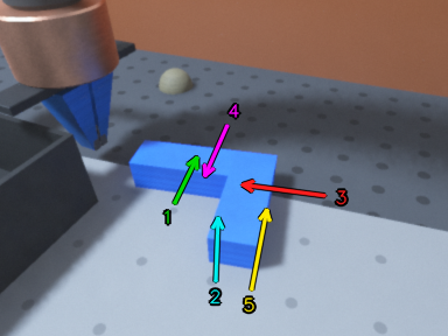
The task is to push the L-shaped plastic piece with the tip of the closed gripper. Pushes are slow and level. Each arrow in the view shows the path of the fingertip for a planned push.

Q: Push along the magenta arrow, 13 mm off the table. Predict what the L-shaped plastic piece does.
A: It slides, and turns counterclockwise by about 10° (seen from above).
